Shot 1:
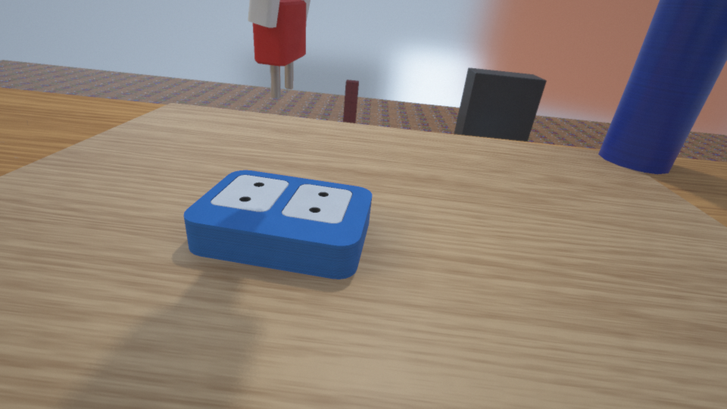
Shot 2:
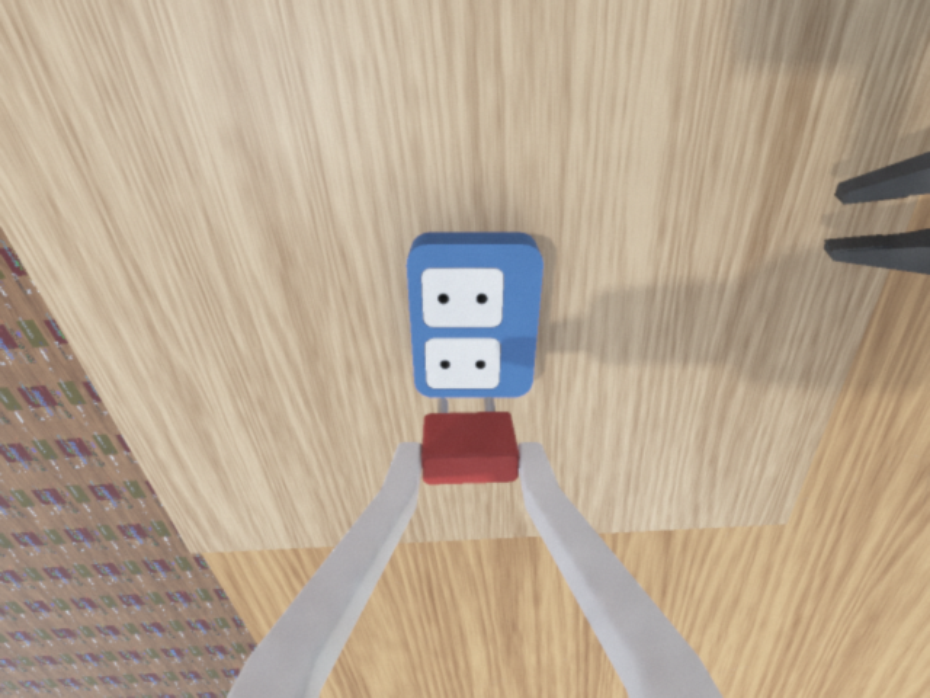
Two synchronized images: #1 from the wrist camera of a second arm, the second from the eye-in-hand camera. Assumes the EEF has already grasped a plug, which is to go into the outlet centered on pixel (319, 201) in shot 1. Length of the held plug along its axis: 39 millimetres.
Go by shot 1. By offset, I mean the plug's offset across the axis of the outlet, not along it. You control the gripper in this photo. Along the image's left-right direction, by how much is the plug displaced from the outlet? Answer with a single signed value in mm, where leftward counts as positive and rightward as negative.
+19.4 mm
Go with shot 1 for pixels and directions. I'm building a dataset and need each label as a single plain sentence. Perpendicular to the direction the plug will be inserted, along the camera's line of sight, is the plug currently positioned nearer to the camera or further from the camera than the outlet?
It is positioned further from the camera.
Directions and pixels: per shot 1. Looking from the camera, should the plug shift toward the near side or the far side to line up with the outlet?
Near side
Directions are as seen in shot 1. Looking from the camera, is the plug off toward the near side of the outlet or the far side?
Far side
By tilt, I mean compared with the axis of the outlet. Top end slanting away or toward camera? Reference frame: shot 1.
toward
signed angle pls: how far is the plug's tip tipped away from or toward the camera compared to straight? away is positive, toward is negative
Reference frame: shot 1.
+2°
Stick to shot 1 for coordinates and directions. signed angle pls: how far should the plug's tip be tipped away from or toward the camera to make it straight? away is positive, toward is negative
-2°
